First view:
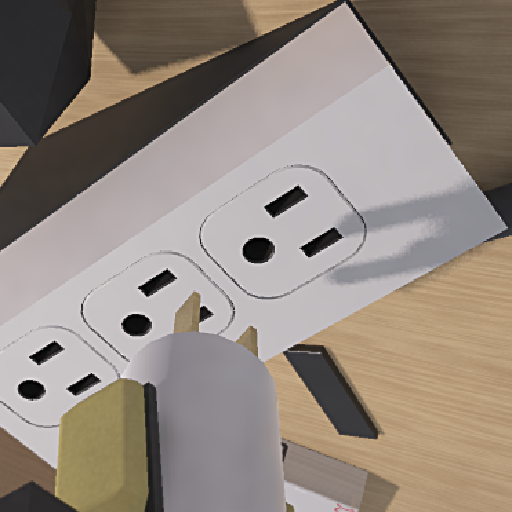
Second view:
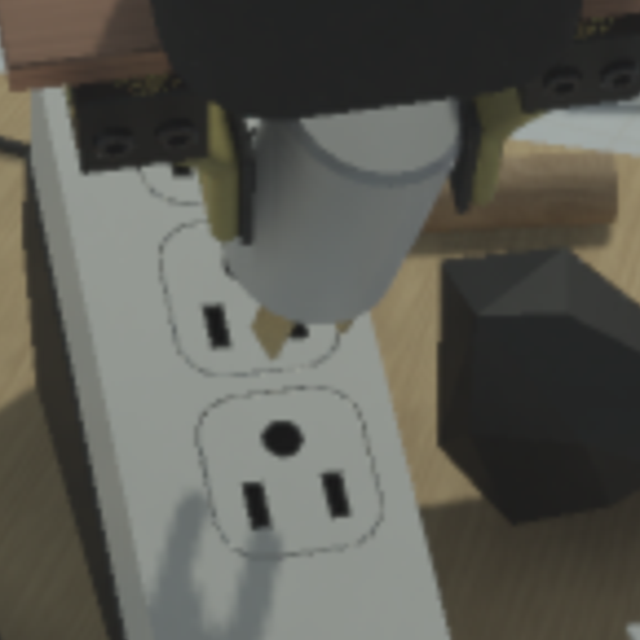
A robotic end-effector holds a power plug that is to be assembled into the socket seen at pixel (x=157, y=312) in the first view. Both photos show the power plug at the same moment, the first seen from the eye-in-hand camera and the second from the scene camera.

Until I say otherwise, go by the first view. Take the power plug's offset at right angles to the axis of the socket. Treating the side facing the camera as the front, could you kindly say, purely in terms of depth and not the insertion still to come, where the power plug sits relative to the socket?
In front of it

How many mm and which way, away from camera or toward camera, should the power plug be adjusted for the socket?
8.2 mm away from the camera.

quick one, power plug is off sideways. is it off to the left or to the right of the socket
to the right

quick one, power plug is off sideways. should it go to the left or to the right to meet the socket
to the left

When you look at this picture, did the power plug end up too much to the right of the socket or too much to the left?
right

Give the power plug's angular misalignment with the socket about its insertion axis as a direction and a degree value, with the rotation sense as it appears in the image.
anticlockwise 17.9 deg

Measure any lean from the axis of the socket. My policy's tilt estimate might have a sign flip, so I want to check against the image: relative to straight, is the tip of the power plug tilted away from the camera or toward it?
The tip is tilted away from the camera.

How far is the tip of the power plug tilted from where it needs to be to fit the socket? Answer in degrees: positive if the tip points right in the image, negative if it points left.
+5.0°

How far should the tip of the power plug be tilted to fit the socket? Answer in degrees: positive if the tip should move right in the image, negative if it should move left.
-5.0°
